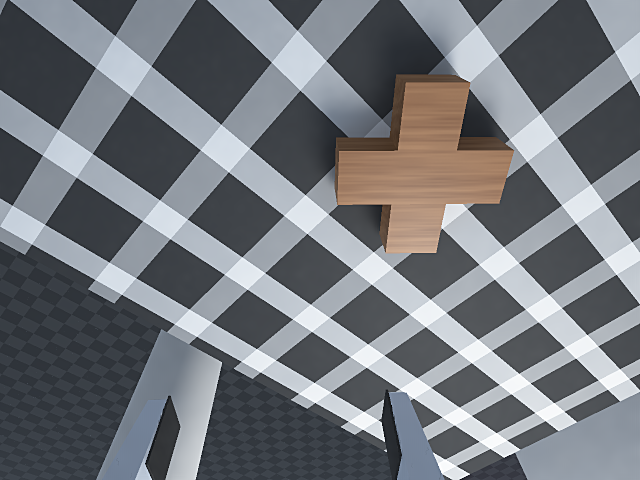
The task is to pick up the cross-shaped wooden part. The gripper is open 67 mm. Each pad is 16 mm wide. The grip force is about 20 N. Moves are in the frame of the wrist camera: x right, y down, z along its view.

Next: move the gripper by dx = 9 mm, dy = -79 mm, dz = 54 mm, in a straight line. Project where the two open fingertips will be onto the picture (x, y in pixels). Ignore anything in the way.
(238, 189) and (382, 187)

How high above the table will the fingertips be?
10 mm

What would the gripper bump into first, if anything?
The cross-shaped wooden part

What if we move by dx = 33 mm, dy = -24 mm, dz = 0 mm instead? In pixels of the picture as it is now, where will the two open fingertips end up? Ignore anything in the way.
(280, 336) and (485, 331)

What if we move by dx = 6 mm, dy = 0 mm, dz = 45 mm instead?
(228, 365) and (380, 361)

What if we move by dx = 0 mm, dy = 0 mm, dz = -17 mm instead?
(153, 438) and (393, 430)

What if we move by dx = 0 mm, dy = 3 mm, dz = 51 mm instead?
(217, 369) and (365, 365)

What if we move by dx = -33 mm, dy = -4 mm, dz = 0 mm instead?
(73, 398) and (282, 392)
